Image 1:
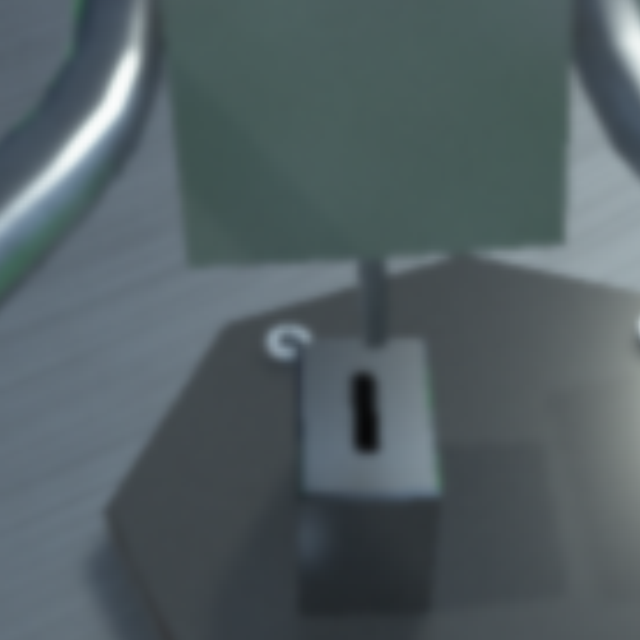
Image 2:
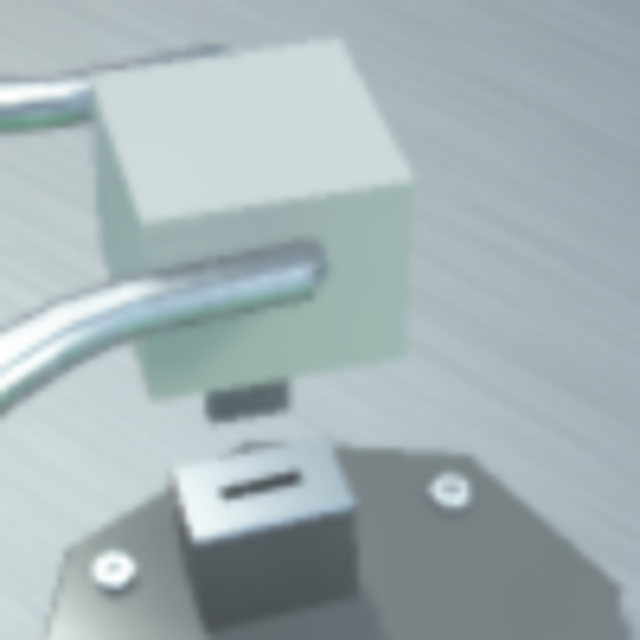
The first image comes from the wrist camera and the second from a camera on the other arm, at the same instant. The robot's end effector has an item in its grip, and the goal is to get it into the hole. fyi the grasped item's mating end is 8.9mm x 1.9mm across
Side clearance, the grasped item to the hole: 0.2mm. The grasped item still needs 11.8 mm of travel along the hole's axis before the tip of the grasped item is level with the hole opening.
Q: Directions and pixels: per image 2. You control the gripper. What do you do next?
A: Swing the item's tail end 3° left and 4° closer to the camera, pivoting on its tip. Shift the item 1 mm right. Then slide it straight in.
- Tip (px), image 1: (372, 313)
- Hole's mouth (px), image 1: (365, 411)
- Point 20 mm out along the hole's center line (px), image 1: (373, 227)
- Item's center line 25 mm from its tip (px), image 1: (362, 31)
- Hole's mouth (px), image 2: (261, 485)
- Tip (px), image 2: (248, 412)
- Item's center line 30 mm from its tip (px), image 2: (246, 177)
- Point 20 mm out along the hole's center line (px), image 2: (249, 353)
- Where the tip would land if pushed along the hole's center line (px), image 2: (255, 488)
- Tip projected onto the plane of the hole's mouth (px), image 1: (368, 417)
